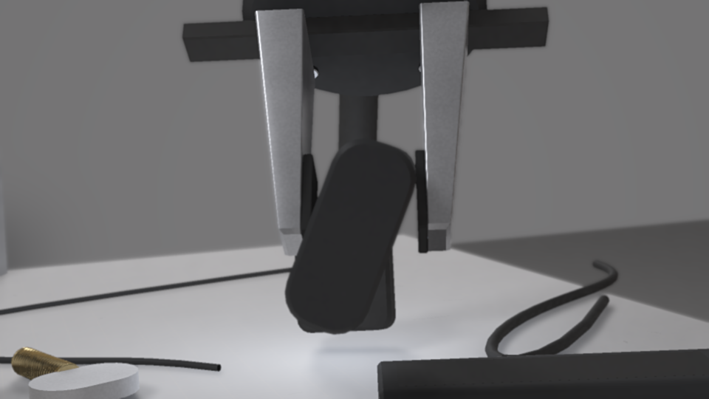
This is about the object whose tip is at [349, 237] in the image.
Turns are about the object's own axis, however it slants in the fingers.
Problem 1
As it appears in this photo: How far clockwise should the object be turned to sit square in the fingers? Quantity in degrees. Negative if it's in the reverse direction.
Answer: -23
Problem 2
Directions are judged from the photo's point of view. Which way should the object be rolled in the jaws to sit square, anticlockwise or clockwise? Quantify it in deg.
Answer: Anticlockwise, 23°
